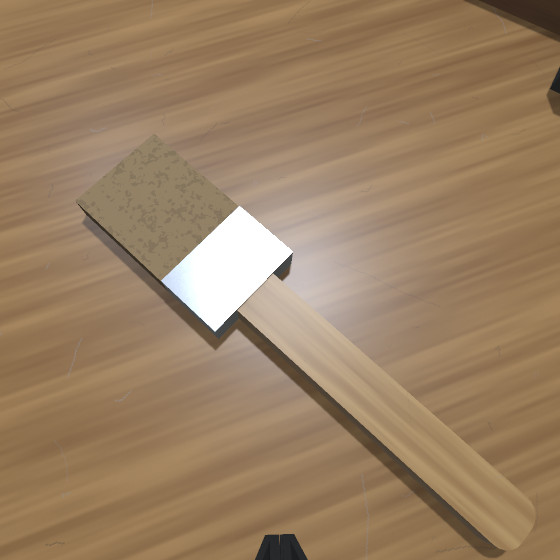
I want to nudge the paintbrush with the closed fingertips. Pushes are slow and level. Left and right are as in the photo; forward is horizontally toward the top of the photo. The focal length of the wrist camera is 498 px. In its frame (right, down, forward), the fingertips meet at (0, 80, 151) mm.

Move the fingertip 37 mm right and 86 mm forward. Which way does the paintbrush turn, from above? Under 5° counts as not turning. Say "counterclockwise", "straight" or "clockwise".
counterclockwise

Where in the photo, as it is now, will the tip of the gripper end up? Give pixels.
(382, 275)
